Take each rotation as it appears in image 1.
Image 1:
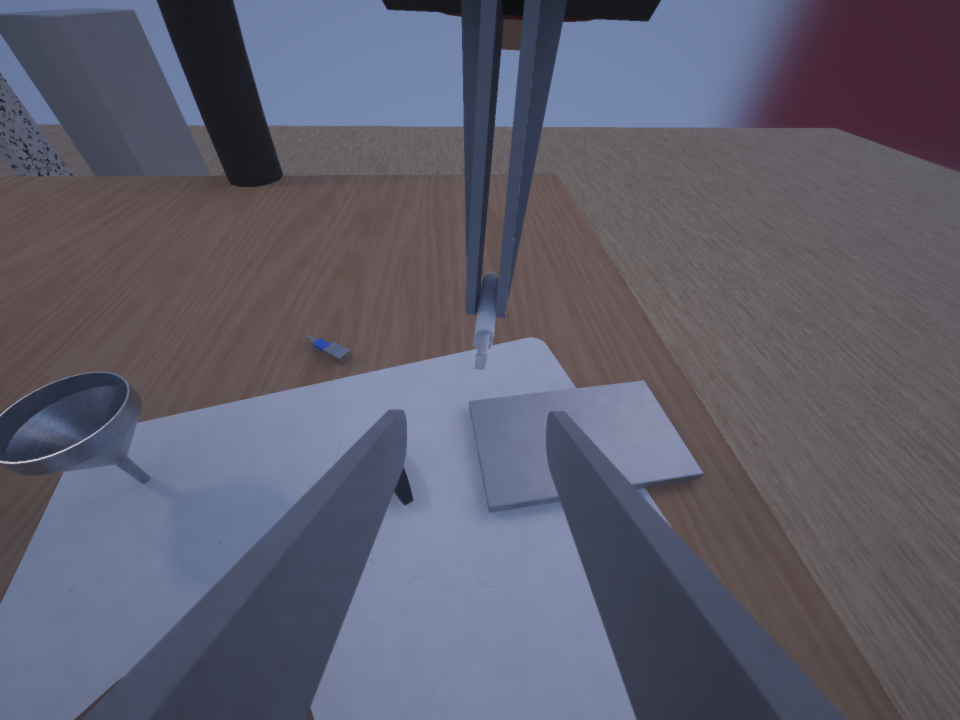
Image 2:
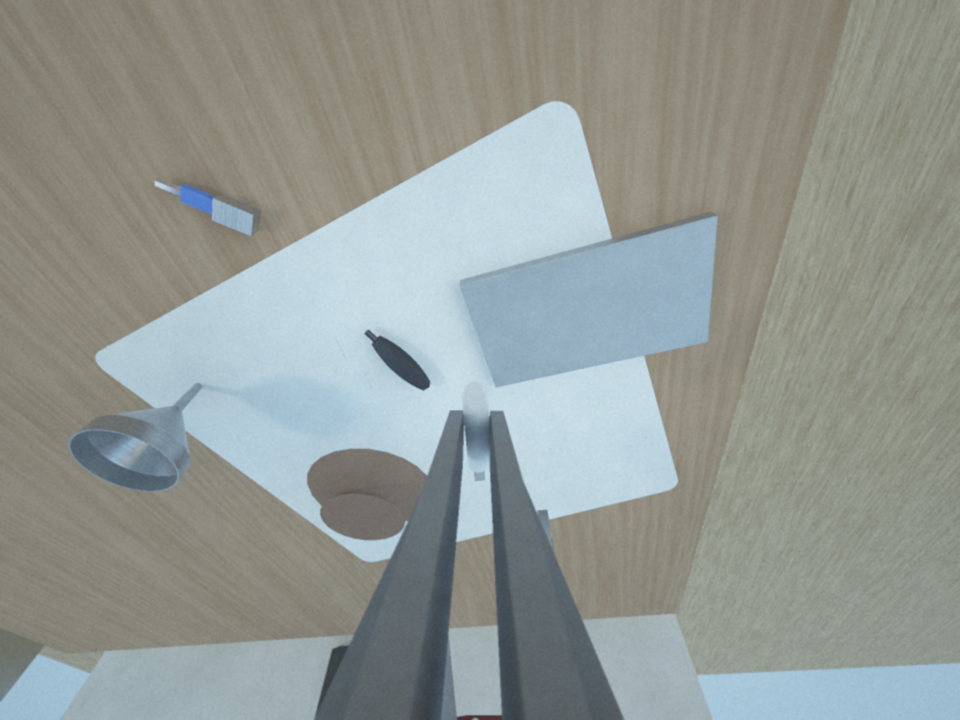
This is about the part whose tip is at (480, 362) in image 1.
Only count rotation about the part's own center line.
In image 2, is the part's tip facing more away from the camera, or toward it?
Away
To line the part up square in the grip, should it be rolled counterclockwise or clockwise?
Counterclockwise
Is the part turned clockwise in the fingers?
Yes
